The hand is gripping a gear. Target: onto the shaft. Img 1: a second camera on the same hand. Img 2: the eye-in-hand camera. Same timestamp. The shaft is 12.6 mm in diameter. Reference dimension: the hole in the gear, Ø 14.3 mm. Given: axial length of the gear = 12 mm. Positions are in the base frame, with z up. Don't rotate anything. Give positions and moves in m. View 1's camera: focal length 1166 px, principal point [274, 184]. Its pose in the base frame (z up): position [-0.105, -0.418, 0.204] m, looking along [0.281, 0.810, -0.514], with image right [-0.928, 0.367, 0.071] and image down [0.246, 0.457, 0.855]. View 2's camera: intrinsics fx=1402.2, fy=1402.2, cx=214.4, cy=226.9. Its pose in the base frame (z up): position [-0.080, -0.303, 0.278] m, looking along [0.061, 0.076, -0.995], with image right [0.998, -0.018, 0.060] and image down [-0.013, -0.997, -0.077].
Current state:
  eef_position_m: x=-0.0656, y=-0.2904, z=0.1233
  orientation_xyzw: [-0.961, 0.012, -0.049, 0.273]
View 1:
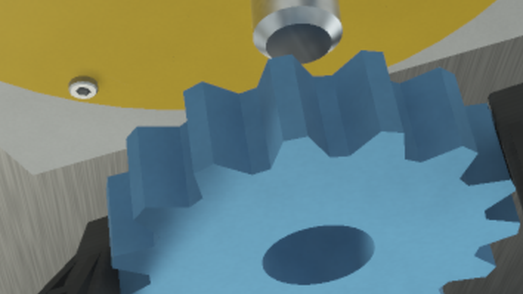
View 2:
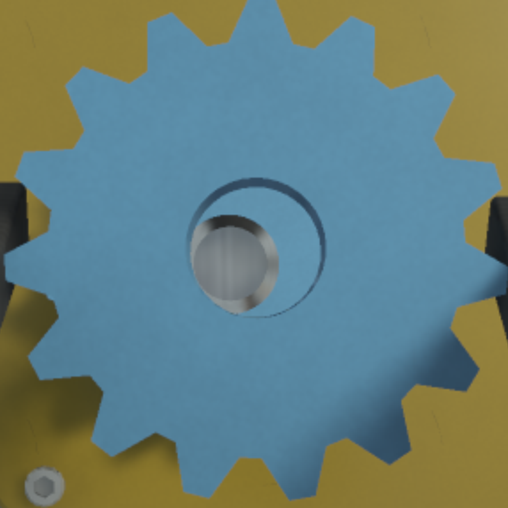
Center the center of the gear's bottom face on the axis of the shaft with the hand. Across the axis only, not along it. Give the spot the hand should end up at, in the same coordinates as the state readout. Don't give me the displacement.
x=-0.0668, y=-0.2905, z=0.1233

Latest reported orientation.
[-0.961, 0.012, -0.049, 0.273]
